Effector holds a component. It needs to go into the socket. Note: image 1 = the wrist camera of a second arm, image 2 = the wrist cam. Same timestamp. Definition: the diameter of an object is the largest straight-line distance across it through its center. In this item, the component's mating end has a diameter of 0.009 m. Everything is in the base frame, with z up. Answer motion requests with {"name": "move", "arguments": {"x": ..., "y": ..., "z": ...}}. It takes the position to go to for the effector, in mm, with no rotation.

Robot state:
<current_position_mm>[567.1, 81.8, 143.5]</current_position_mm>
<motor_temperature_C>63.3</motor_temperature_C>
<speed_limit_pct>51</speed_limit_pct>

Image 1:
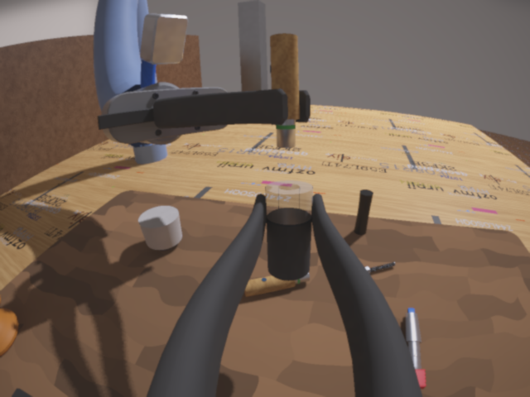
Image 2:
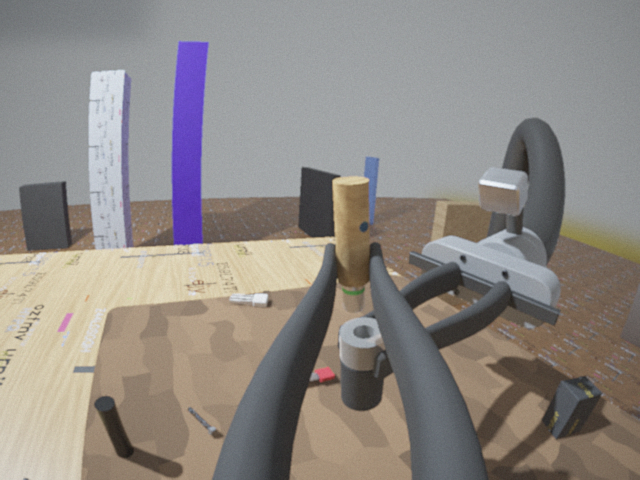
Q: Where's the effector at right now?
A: [567.1, 81.8, 143.5]

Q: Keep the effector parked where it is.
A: {"name": "move", "arguments": {"x": 567.1, "y": 81.8, "z": 143.5}}
